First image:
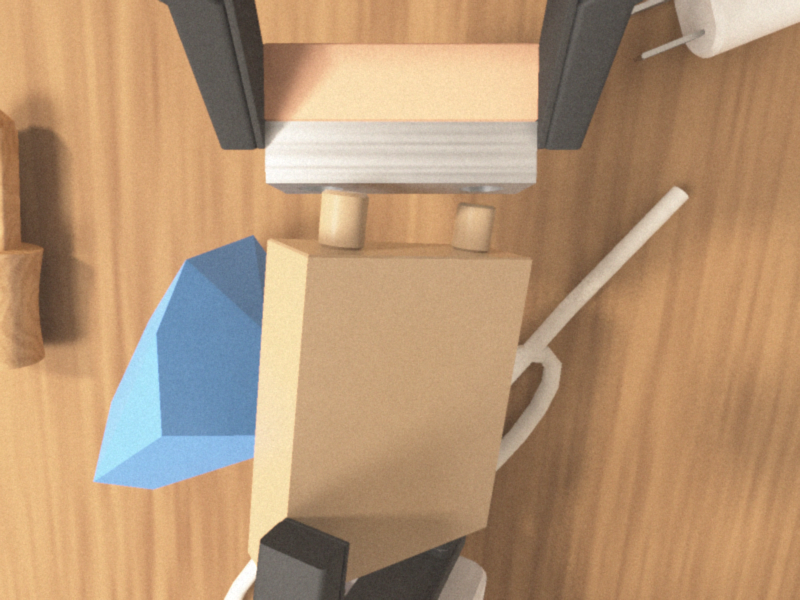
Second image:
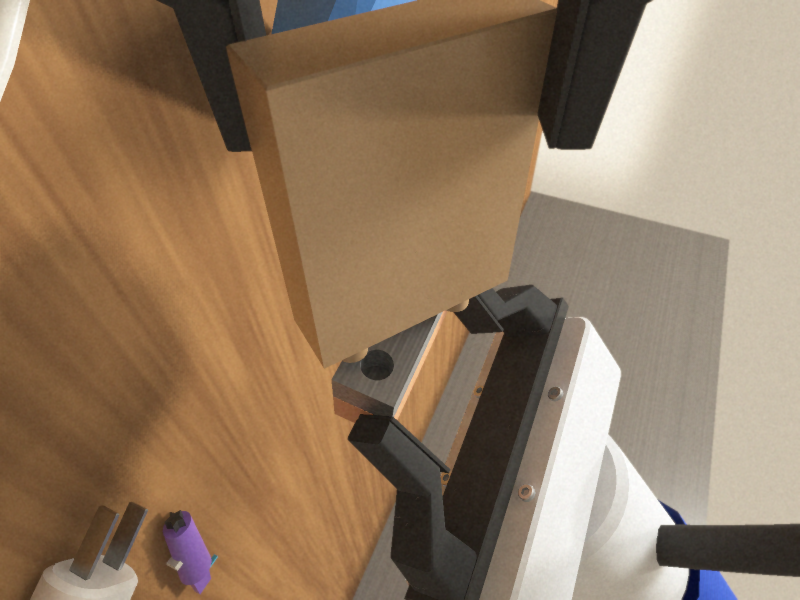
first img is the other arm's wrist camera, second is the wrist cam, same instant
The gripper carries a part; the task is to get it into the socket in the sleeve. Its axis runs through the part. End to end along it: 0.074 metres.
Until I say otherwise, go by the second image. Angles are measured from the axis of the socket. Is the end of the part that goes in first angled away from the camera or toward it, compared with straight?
toward
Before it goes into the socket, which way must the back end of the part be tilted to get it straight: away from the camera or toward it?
The back end must be tilted 9° toward the camera.
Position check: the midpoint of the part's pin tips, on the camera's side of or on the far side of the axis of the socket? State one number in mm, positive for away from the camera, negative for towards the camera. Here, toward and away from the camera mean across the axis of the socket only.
-3.5
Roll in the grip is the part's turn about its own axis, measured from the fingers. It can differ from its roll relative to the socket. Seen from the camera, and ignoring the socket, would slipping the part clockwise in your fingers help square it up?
Yes
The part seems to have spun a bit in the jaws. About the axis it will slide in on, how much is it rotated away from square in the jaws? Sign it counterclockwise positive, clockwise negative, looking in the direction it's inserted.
32°
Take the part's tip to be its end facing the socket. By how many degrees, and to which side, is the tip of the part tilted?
6° to the right
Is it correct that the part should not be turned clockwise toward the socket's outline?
Yes
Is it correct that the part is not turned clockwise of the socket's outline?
No
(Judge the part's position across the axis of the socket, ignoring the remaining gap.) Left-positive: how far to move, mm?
1.1 mm
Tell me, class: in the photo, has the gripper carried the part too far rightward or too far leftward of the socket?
It has carried it too far rightward.
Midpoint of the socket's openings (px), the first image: (401, 189)
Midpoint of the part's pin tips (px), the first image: (417, 198)
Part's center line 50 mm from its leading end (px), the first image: (387, 440)
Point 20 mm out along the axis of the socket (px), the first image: (401, 293)
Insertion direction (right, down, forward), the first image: [0.00, -1.00, -0.08]
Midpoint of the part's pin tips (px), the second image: (404, 325)
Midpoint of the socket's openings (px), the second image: (401, 317)
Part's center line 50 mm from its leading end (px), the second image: (402, 157)
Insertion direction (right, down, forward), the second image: [-0.07, 0.54, 0.84]
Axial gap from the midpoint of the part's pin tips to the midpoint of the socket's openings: 2.0 mm
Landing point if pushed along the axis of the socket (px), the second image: (403, 329)
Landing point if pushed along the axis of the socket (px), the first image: (417, 187)
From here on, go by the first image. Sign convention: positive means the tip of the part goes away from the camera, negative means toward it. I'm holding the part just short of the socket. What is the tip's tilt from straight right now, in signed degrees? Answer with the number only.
-8
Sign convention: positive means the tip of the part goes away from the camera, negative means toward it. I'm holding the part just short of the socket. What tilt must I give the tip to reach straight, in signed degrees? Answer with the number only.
8
